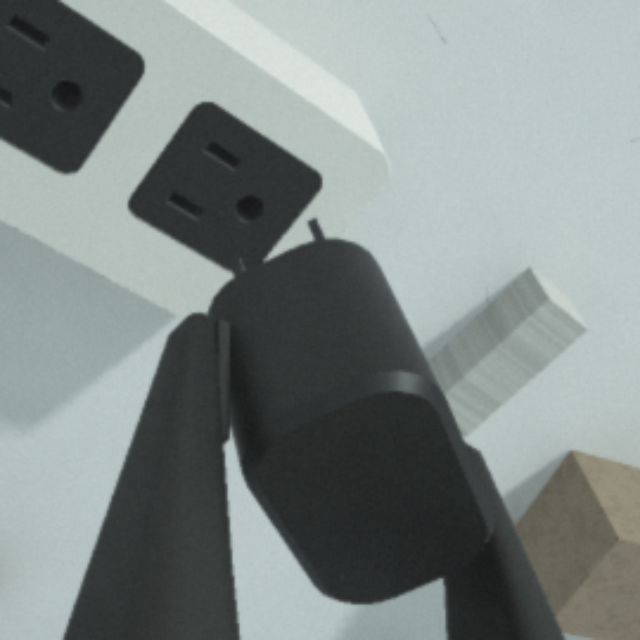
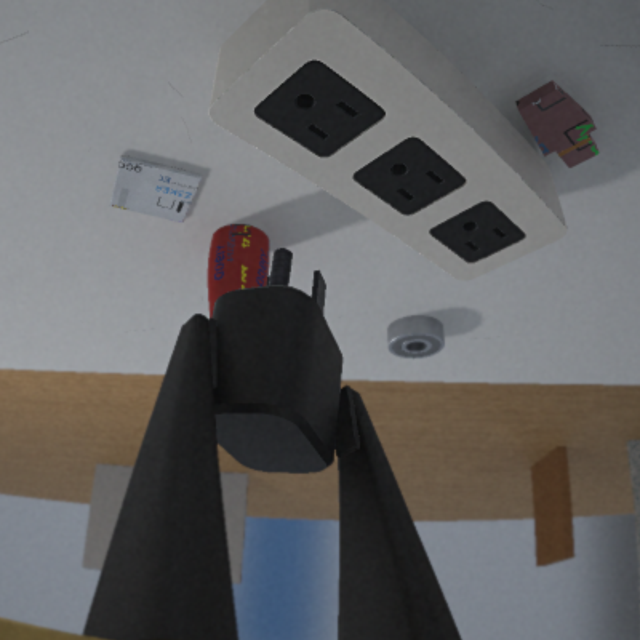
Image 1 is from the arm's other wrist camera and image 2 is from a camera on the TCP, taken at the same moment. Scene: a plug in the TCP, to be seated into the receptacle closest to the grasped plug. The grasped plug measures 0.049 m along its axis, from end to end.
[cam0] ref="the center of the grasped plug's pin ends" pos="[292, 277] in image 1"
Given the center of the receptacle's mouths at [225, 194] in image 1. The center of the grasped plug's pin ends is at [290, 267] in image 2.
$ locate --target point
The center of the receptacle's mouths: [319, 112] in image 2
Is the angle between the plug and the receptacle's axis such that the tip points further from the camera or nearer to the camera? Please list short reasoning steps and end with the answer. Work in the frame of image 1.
Tip at [292, 277]
30 mm back along its center line: [340, 405]
If it were straight, that would be at [322, 396]
The difference has a component of 12.7 px further from the camera
At about 6.02 px/mm, that's 12.7 / 6.02 = 2.1 mm
Its rear end leans asin(2.1 / 30) = 4° that way, so its tip points nearer to the camera
=> nearer
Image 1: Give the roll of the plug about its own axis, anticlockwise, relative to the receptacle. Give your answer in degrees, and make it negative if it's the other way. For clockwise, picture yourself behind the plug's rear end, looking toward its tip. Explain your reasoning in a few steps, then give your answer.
Across its tip, its midline runs from [250, 297] to [334, 257]
Matched to the receptacle, that would run from [264, 310] to [320, 242]
So it's rolled about 30° clockwise
=> -30
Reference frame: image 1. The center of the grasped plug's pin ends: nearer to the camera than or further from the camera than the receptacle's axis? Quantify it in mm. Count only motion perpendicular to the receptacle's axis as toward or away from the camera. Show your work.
Image 1: tip at [292, 277], receptacle at [225, 194]
Image 2: tip at [290, 267], receptacle at [319, 112]
Let g be the gap along the axis, d the offset away from image 1's camera, and s the offset to the right in image 1
s ≈ 8.2 mm
In image 1 it looks 14.0 mm out along the axis: 0.45 g + 0.89 d - 0.04 s = 14.0
In image 2 it looks 39.0 mm out along the axis: 0.65 g - 0.76 d + 0.04 s = 39.0
Solving: g = 49.2 mm, d = -8.8 mm
=> 8.8 mm nearer
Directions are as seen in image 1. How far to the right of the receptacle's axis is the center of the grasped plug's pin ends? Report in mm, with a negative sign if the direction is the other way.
8.2
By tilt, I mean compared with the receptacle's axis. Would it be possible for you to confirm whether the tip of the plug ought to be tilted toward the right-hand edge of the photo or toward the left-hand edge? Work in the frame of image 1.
It ought to be tilted toward the right-hand edge.
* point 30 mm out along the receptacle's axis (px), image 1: [239, 272]
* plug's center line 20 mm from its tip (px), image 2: [281, 333]
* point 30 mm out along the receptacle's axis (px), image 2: [321, 187]
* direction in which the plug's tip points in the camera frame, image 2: [0.15, -0.86, 0.48]
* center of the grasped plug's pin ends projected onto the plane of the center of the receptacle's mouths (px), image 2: [294, 134]
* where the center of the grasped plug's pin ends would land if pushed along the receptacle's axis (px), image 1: [258, 145]
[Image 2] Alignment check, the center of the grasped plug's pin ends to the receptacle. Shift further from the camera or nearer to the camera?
nearer
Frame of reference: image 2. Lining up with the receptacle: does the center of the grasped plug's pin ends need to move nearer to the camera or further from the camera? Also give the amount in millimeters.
9.2 mm nearer
